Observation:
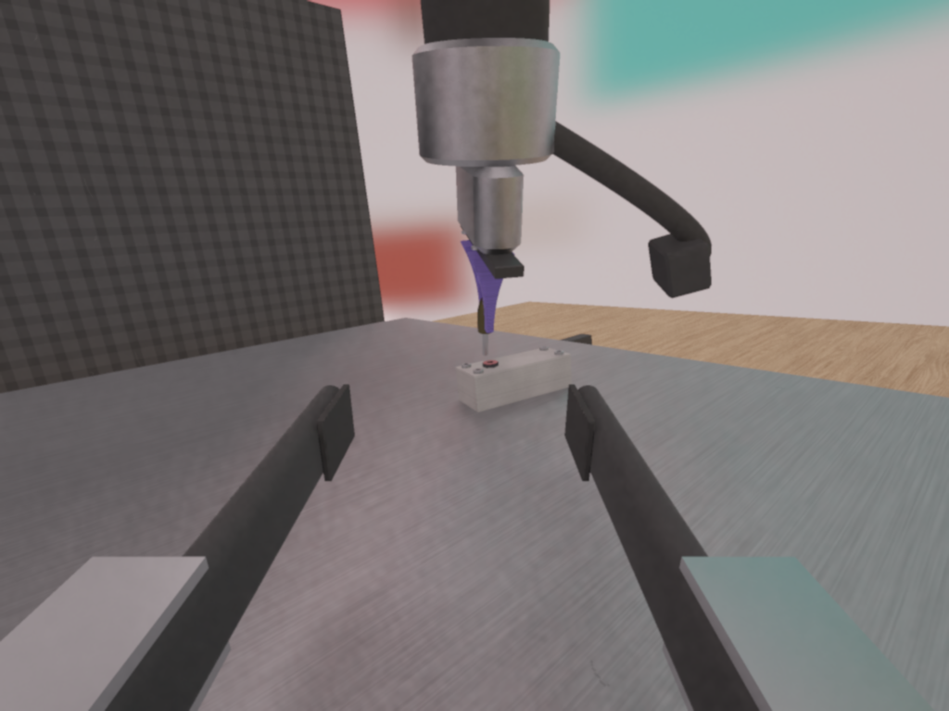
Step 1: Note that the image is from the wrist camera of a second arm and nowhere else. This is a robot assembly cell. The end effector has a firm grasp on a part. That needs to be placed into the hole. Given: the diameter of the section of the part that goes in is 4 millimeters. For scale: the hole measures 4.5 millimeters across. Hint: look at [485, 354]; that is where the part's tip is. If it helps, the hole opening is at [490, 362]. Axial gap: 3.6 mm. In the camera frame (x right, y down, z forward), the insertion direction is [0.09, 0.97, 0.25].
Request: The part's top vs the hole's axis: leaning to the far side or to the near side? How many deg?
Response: Unclear from this view: probably between 40° to the near side and 8° to the near side. I'd look again from closer, or from another side.

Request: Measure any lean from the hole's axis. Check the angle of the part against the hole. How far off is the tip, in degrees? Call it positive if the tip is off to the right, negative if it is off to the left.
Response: -4°

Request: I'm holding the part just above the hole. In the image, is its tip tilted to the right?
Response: No

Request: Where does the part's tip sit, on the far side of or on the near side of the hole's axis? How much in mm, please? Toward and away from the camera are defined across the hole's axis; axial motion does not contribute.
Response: Unclear from this view: somewhere between 3.0 mm to the far side and 13.0 mm to the far side. I'd look again from closer, or from another side.

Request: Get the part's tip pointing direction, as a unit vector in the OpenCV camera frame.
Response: [0.02, 0.86, 0.50]

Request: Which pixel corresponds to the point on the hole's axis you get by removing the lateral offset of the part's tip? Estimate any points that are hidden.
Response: [489, 356]

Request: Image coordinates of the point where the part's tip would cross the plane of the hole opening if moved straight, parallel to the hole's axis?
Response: [485, 360]

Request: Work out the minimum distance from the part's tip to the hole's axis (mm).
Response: 6.7 mm
